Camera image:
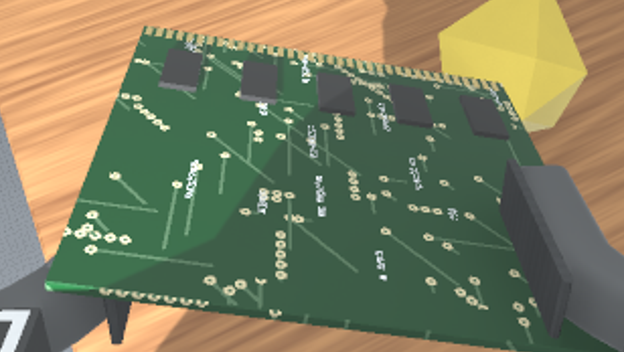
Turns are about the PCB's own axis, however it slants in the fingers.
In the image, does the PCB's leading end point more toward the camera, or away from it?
Away
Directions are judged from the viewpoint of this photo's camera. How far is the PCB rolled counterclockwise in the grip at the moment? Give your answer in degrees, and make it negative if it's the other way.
-11
